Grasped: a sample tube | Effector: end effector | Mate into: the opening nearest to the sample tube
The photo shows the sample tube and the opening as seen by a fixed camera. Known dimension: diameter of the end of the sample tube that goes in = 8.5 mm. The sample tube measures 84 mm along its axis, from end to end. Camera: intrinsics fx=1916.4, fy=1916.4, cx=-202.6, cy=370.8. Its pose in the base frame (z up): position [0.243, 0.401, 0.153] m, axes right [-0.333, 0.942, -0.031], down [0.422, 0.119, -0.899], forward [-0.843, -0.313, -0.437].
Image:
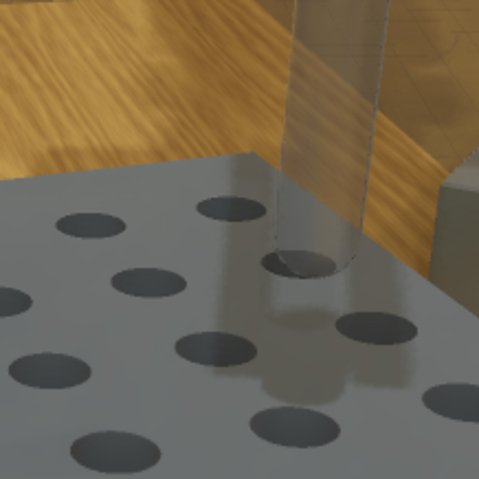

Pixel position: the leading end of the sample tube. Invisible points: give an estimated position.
(313, 271)
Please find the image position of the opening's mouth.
(294, 426)
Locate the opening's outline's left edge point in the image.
(249, 422)
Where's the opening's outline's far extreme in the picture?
(296, 407)
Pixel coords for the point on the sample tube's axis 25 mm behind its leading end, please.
(337, 47)
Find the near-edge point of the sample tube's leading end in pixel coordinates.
(312, 281)
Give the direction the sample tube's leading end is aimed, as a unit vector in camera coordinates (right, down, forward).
[0.06, 0.81, 0.58]
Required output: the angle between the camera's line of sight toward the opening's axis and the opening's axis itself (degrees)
63 deg
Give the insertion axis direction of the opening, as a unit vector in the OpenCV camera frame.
[0.03, 0.90, 0.44]
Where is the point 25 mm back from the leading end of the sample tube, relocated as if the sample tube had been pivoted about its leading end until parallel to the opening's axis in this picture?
(335, 32)
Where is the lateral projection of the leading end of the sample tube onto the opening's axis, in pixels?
(307, 283)
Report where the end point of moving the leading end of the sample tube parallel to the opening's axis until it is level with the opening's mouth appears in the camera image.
(299, 413)
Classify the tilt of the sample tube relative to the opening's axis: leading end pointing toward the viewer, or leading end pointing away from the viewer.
Away
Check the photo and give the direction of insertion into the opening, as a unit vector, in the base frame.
[0.00, 0.00, -1.00]
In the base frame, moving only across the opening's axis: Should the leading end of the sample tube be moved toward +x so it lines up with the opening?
Yes
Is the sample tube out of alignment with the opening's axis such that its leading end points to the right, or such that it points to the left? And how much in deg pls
Left, 1 deg
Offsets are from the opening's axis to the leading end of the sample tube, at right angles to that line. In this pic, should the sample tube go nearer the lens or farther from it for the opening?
Nearer
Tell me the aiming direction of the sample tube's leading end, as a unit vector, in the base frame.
[-0.16, -0.02, -0.99]
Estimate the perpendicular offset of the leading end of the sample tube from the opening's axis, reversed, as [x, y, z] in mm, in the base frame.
[3.3, -0.2, 0.0]
